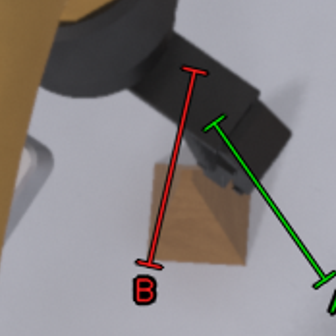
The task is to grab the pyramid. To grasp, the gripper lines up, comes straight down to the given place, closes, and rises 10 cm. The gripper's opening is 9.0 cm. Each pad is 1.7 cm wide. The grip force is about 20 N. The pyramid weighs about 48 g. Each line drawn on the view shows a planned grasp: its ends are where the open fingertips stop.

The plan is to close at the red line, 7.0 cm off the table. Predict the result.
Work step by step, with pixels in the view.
Open fingertips: (149, 264) and (194, 70)
Way in: clear.
The fingers overlap it by 2.7 cm from their tips.
Width at the pads: 1.7 cm
Once gripped, the pads press on it about 15° from head-on.
Weight: about 48 g
Center of mass: (196, 204), 0.5 cm horizontally from the middle of where it's gripped
The pads can hold that.
Answer: It's held firmly, and lifts cleanly.
